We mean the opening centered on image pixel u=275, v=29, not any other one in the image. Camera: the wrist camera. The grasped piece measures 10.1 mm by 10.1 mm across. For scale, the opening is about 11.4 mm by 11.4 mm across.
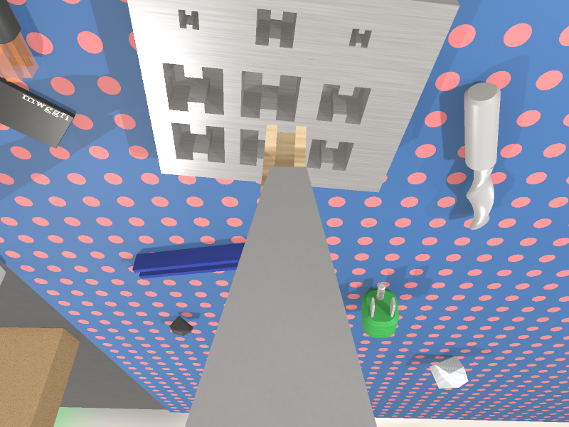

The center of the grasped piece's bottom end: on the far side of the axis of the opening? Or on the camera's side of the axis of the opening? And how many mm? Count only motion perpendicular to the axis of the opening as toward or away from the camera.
far side, 9.4 mm
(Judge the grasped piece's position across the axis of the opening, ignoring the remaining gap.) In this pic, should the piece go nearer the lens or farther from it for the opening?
Nearer
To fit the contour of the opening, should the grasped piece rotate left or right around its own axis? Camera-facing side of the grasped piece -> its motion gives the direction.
right
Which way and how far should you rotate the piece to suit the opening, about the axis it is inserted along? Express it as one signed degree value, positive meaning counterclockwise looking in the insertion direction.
-5.0°
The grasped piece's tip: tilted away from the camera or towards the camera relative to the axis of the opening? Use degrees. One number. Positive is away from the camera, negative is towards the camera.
-3.4
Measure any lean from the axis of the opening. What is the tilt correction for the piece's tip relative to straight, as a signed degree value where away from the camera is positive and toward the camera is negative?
+3.4°
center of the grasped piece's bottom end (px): (286, 137)
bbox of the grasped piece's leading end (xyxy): [268, 124, 304, 149]
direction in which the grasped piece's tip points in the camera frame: [0.05, -0.84, 0.54]
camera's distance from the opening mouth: 14.0 cm
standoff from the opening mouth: 35.4 mm
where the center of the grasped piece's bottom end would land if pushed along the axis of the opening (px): (289, 58)
